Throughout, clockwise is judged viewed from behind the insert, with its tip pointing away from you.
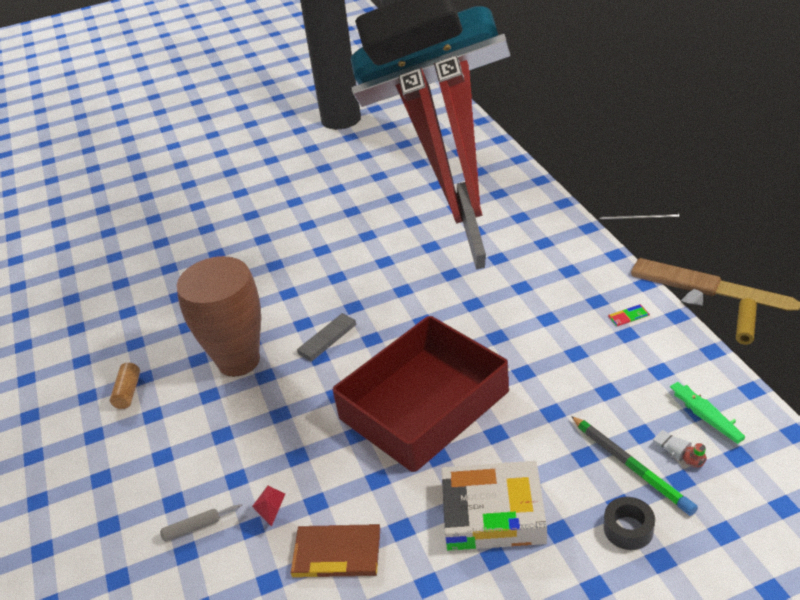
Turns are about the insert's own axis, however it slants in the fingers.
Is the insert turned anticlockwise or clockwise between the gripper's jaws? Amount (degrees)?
15 deg anticlockwise

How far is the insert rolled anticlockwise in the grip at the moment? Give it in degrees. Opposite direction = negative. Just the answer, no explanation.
15
